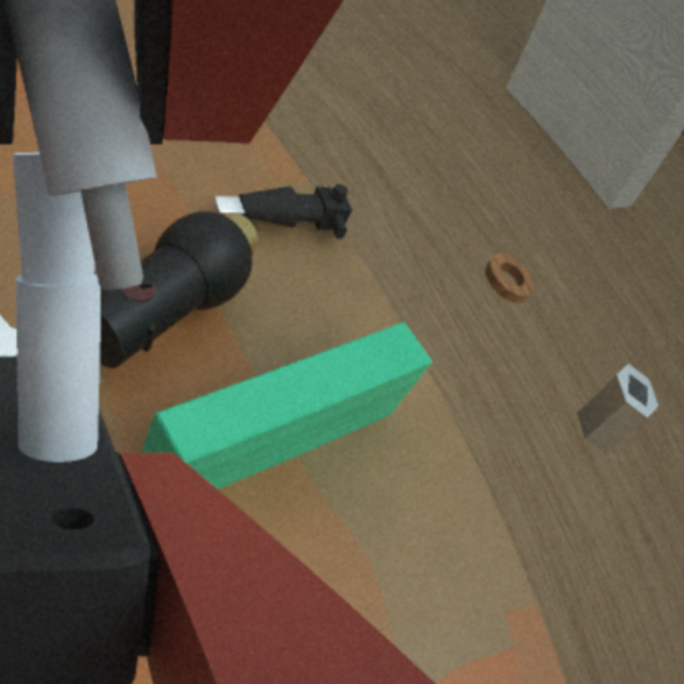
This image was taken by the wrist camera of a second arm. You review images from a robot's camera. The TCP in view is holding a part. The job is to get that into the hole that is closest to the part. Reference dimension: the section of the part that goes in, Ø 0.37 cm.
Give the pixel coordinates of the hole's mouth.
x=72, y=518

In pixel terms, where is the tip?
x=121, y=286

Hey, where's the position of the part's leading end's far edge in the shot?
x=121, y=284

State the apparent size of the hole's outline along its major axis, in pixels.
43 px

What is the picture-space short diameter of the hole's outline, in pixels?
21 px

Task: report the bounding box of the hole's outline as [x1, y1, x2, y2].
[51, 508, 94, 529]

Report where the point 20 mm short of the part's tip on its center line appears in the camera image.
x=71, y=50

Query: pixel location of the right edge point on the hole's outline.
x=94, y=519

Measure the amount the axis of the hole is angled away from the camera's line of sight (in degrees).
61 degrees

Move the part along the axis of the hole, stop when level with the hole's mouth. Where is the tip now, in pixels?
x=113, y=519

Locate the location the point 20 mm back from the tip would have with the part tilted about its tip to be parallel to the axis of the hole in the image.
x=118, y=42

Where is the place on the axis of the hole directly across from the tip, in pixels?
x=76, y=285

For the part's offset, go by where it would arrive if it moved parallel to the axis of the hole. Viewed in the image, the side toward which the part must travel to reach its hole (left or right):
Left

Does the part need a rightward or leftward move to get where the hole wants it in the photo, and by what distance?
Leftward, 3.8 mm

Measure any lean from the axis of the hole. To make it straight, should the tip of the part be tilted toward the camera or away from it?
The tip should be tilted 5° away from the camera.

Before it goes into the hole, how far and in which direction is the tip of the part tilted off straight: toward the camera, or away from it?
5° toward the camera

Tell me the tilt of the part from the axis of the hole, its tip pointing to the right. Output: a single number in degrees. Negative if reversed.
+11
